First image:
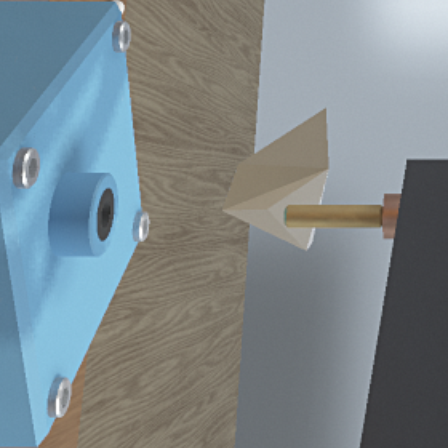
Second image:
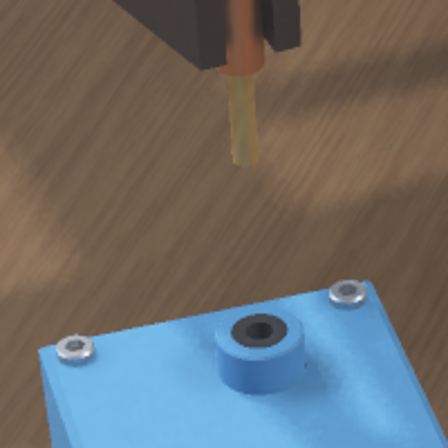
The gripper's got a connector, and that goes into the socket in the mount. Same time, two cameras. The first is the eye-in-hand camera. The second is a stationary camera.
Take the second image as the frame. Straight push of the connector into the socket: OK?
Yes. It's lined up and straight, so guide it straight in.
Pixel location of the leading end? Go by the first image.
[285, 216]
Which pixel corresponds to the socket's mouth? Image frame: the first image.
[105, 214]
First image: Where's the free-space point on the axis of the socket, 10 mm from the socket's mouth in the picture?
[160, 214]
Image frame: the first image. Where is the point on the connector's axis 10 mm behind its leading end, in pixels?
[340, 216]
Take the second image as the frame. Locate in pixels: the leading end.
[245, 162]
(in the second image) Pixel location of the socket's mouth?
[259, 331]
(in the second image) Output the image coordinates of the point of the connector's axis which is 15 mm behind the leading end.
[240, 79]
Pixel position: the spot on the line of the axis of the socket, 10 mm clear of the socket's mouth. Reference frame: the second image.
[255, 280]
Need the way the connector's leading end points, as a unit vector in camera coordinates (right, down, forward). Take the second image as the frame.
[0.04, 0.69, 0.72]
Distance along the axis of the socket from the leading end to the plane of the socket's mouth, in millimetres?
33 mm
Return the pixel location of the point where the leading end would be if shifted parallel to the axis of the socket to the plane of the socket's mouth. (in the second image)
[259, 331]
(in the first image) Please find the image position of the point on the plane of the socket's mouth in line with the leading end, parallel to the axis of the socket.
[105, 214]
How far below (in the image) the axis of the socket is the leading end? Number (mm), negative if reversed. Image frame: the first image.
0
